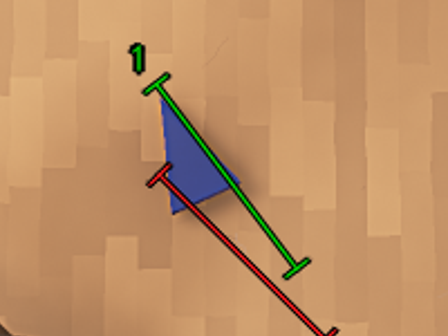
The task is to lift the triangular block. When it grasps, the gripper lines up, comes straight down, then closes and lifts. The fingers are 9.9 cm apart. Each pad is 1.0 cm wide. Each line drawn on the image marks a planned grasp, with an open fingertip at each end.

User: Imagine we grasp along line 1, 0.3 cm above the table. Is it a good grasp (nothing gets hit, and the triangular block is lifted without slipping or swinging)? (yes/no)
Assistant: yes
